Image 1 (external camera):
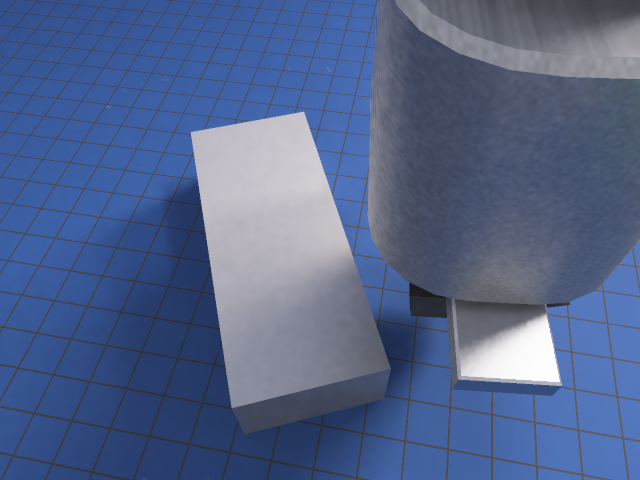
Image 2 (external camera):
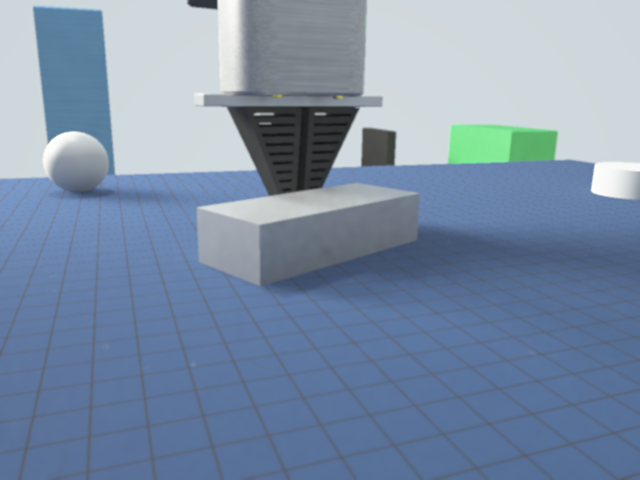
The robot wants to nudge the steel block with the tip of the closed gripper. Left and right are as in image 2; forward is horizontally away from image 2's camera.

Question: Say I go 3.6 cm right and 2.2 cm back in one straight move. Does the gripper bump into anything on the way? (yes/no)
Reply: yes
